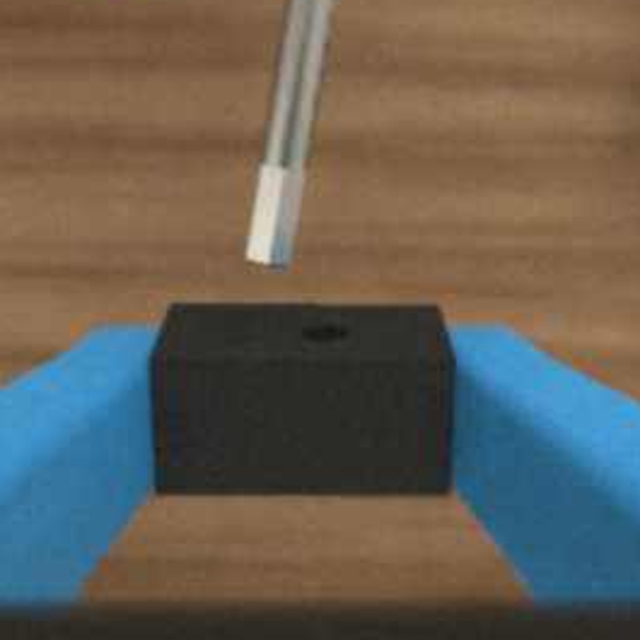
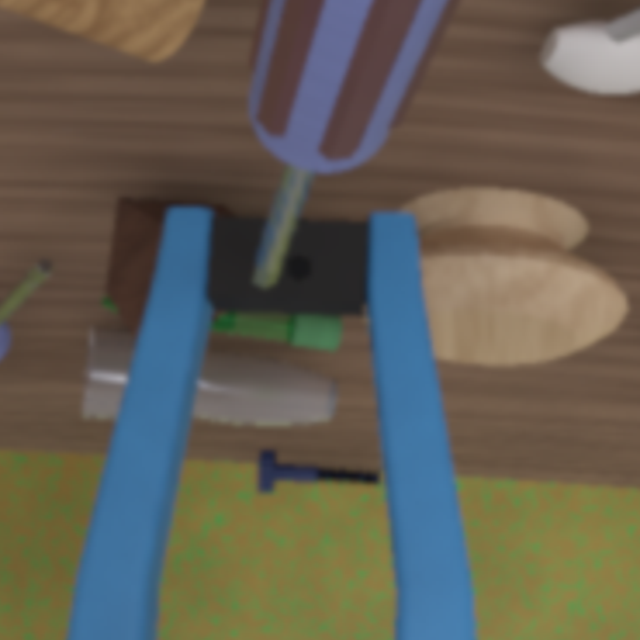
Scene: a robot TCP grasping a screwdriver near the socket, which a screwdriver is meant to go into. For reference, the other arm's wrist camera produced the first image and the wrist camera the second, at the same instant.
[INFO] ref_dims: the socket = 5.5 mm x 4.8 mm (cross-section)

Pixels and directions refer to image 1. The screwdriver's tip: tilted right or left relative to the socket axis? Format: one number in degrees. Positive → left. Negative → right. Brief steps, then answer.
Tip at (267, 262)
20 mm back along its center line: (300, 66)
If it were straight, that would be at (264, 64)
The difference has a component of 35.2 px right
At about 10.26 px/mm, that's 35.2 / 10.26 = 3.4 mm
Its back end leans asin(3.4 / 20) = 10° that way, so its tip points left
Final answer: 10

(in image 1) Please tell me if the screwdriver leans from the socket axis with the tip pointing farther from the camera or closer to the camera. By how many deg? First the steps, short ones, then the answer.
If it were straight, the screwdriver would be seen about 73° from end-on
It's seen about 80° from end-on
Its back end leans 80 - 73 = 7° farther from the camera, so its tip points closer to the camera
Final answer: Closer, 7 degrees

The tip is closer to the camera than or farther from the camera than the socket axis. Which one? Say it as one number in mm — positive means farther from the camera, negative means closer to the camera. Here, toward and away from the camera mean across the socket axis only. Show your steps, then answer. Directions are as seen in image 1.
Image 1: tip at (267, 262), socket at (325, 332)
Image 2: tip at (264, 276), socket at (298, 267)
Let g be the gap along the axis, d the offset away from image 1's camera, and s the offset to the right in image 1
s ≈ -6.0 mm
In image 1 it looks 7.1 mm out along the axis: 0.94 g + 0.35 d + 0.01 s = 7.1
In image 2 it looks -0.1 mm out along the axis: 0.21 g + 0.94 d - 0.27 s = -0.1
Solving: g = 9.1 mm, d = -3.9 mm
Final answer: -3.9
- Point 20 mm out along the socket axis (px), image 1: (325, 149)
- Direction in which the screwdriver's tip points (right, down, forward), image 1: [-0.17, 0.97, 0.18]
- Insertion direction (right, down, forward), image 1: [0.00, 0.96, 0.29]
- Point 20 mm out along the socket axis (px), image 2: (292, 244)
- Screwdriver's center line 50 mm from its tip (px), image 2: (296, 180)
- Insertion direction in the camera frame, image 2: [0.00, 0.00, 1.00]
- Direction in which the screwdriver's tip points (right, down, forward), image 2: [-0.17, 0.11, 0.98]
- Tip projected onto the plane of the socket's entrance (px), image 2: (267, 285)
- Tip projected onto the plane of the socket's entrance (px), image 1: (268, 345)

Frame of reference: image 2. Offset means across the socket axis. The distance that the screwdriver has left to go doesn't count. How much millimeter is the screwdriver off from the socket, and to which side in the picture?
6.1 mm to the left

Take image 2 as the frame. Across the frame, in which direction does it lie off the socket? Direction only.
left
